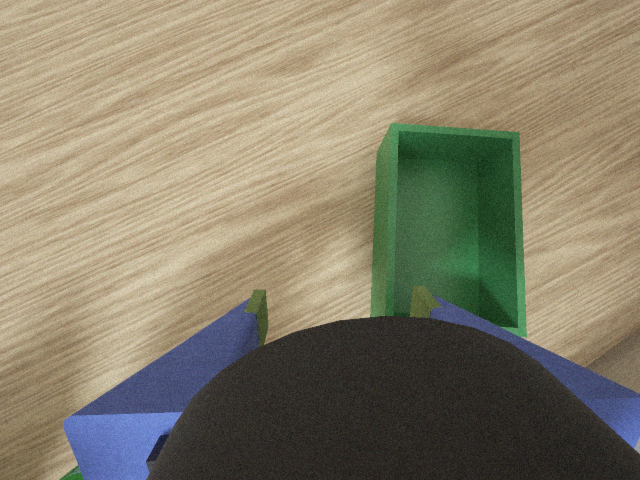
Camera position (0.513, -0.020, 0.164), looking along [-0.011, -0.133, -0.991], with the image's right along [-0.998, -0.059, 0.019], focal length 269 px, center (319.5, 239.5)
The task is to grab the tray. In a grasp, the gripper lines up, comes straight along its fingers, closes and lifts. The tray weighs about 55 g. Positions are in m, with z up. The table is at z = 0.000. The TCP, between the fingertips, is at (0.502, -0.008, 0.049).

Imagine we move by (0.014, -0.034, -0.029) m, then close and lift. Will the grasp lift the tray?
No.
